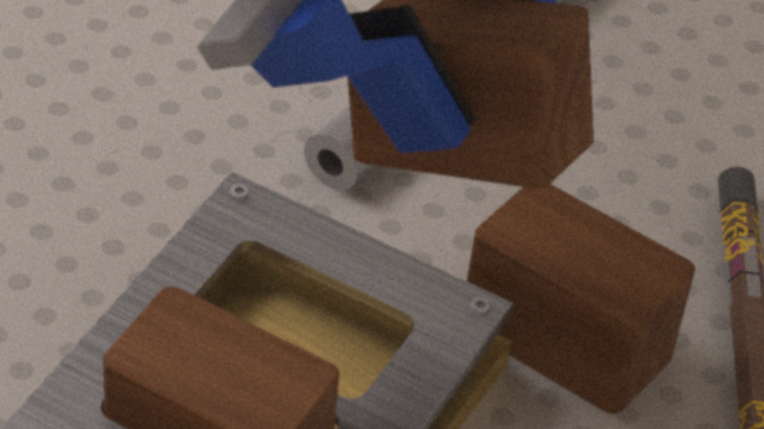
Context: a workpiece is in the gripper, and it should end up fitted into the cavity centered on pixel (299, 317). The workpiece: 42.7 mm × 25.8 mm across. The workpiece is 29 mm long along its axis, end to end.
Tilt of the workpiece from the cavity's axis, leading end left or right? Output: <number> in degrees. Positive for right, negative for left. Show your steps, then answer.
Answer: Leading end at [473, 151]
20 mm back along its center line: [467, 58]
If it were straight, that would be at [482, 79]
The difference has a component of 16.3 px left
At about 5.17 px/mm, that's 16.3 / 5.17 = 3.2 mm
Its tail end leans asin(3.2 / 20) = 9° that way, so its leading end points right
Answer: 9
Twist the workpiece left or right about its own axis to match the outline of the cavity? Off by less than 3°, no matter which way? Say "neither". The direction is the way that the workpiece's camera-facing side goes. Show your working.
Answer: Across its leading end, its midline runs from [381, 139] to [570, 165]
Matched to the cavity, that would run from [383, 137] to [568, 166]
So it's rolled about 2° right
Answer: neither
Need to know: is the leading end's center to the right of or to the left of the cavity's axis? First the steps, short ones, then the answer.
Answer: Leading end at [473, 151], cavity at [299, 317]
Gap along the axis ≈ 48.0 mm
Pushed straight in, it lands at [453, 309]
Its miss has a component of 152.4 px right
Scale that way ≈ 4.71 px/mm
Offset = 152.4 / 4.71 = 32.4 mm
Answer: Right
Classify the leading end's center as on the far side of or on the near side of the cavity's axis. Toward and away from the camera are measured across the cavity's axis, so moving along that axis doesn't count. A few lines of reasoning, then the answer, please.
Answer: Leading end at [473, 151], cavity at [299, 317]
Gap along the axis ≈ 48.0 mm
Pushed straight in, it lands at [453, 309]
Its miss has a component of 23.1 px to the far side
Scale that way ≈ 3.54 px/mm
Offset = 23.1 / 3.54 = 6.5 mm
Answer: Far side
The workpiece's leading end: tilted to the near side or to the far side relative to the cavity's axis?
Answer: Near side
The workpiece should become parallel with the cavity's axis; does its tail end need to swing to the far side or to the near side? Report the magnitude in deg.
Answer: 22° to the near side
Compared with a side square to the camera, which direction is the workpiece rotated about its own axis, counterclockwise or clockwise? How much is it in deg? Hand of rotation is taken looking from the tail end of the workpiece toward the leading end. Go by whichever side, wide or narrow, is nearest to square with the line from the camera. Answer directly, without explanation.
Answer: 27° clockwise
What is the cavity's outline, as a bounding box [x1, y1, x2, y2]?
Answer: [177, 235, 421, 404]
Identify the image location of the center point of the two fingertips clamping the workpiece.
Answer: [479, 76]
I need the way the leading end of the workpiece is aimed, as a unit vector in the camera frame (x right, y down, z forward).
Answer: [0.11, 0.92, 0.39]
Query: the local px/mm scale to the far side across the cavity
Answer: 3.6
